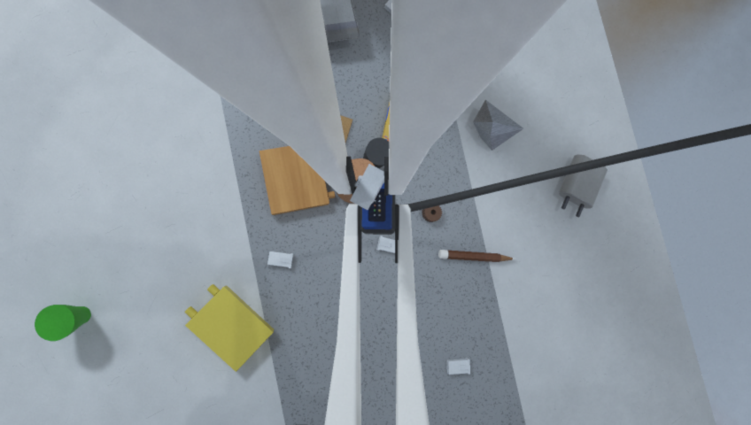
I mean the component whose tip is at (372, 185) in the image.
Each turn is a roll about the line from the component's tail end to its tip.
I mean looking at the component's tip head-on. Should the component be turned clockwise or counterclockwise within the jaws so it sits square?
Clockwise
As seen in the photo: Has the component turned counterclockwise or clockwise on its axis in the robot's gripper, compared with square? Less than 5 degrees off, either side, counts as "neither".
Clockwise
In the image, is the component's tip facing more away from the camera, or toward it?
Away
